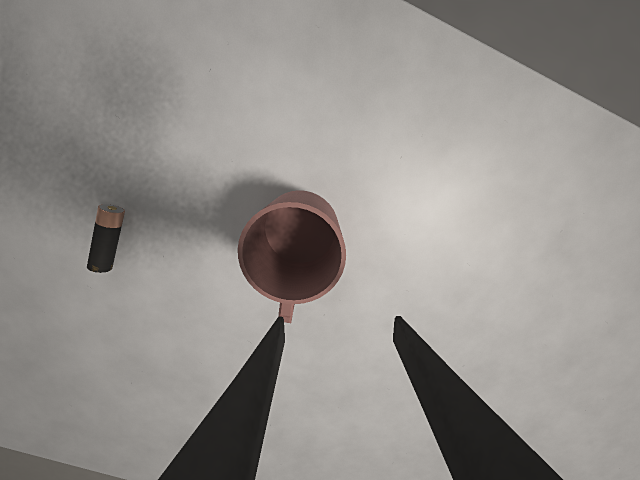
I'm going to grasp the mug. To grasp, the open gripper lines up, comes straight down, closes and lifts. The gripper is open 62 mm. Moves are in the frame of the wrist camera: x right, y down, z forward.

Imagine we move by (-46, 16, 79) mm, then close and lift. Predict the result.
It's held firmly, and lifts cleanly.
